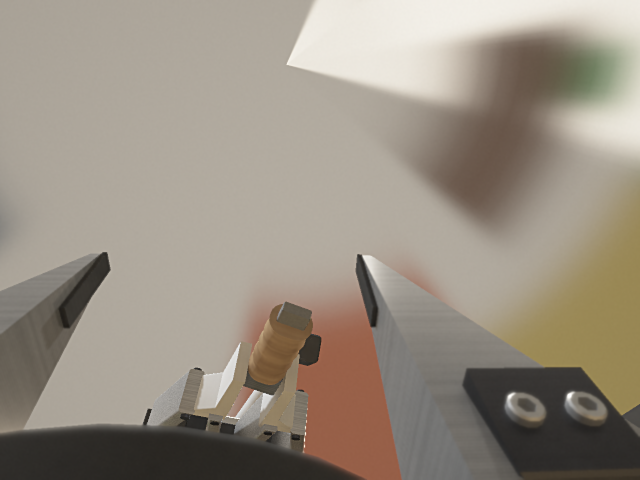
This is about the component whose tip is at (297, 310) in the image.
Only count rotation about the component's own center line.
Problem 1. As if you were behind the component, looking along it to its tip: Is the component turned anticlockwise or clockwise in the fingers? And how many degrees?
Anticlockwise, 7°

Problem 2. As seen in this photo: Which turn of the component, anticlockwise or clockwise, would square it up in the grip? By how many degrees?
Anticlockwise, 7°

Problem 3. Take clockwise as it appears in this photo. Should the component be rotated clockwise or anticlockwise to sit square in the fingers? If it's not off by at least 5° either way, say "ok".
Anticlockwise

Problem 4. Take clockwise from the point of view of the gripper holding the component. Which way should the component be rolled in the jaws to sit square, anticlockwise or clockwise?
Clockwise
